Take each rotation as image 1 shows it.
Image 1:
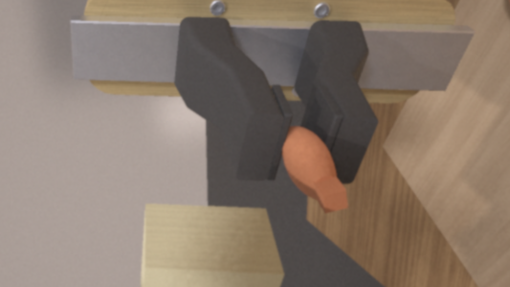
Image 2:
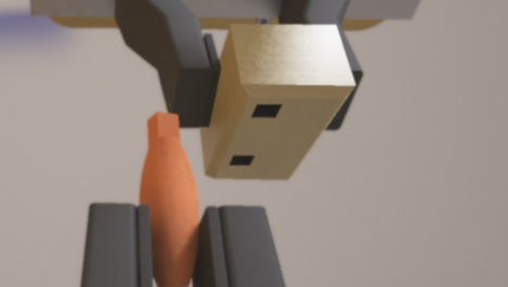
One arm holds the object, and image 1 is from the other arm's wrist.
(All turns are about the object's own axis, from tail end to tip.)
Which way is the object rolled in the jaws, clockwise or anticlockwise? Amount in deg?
Anticlockwise, 20°
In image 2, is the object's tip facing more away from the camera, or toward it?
Away
